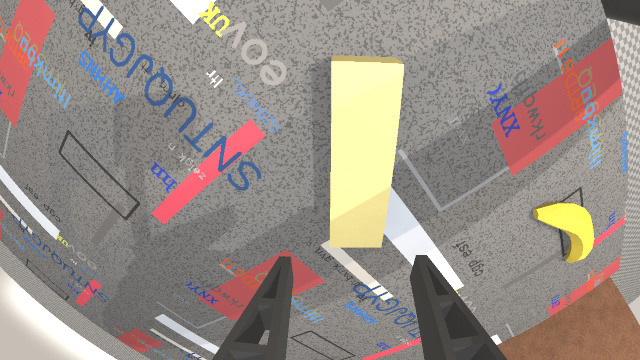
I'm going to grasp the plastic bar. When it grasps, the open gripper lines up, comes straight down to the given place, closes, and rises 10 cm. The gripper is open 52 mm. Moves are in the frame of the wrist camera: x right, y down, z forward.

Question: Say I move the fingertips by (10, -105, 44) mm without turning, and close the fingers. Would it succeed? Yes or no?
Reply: Yes
